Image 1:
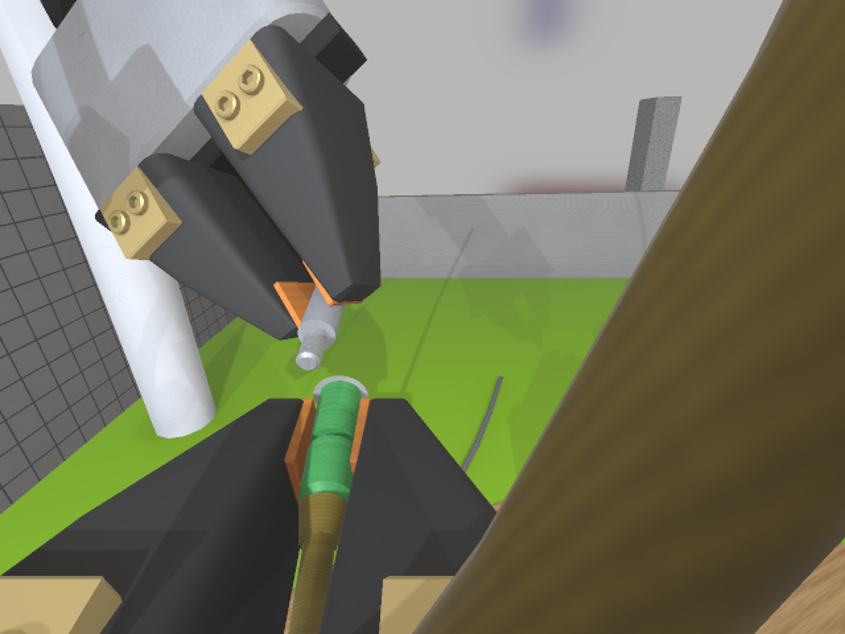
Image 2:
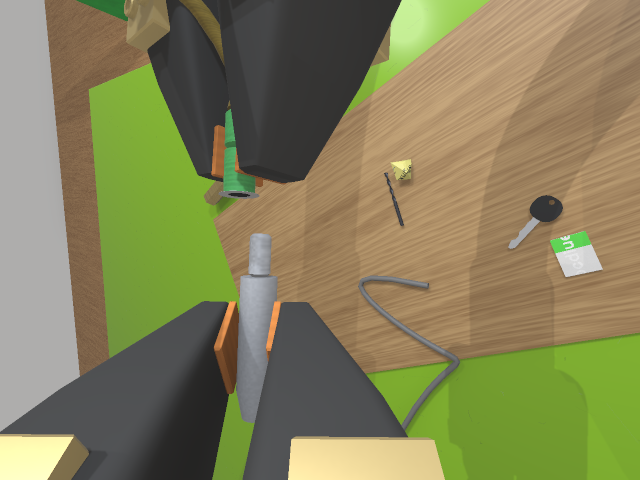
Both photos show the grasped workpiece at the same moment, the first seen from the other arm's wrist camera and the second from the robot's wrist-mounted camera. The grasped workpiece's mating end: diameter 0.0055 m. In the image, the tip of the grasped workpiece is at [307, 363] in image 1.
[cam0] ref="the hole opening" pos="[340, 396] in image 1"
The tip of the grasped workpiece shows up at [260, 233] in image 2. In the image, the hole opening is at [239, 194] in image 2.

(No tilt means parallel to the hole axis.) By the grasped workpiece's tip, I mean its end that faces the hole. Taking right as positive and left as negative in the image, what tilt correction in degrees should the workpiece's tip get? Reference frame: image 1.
2°
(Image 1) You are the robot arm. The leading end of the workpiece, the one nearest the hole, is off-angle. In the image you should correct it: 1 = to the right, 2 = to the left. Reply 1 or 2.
1
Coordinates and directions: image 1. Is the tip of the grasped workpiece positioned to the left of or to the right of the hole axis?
Left
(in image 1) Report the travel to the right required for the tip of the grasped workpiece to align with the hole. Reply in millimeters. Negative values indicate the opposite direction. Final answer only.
8
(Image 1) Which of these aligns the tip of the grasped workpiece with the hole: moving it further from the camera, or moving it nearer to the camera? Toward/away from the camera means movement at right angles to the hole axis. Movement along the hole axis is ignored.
Nearer
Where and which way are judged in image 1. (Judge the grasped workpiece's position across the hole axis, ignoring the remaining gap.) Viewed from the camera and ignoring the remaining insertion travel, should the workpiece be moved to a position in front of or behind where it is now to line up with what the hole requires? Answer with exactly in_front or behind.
in_front
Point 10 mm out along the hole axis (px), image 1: [345, 363]
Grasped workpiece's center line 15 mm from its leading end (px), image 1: [319, 326]
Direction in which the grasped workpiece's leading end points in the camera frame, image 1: [0.03, 0.55, -0.84]
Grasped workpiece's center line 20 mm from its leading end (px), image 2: [258, 311]
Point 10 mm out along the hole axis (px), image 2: [238, 230]
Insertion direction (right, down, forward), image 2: [0.01, -1.00, 0.06]
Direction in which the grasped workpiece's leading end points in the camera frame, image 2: [0.03, -1.00, 0.03]
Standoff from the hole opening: 11 mm
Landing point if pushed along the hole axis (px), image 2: [261, 191]
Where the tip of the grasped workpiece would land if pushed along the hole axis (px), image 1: [297, 399]
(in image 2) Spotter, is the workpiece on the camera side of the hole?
Yes
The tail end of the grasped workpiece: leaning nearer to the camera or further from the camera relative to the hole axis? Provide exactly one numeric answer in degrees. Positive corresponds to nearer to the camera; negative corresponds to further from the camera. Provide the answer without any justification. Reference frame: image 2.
-2
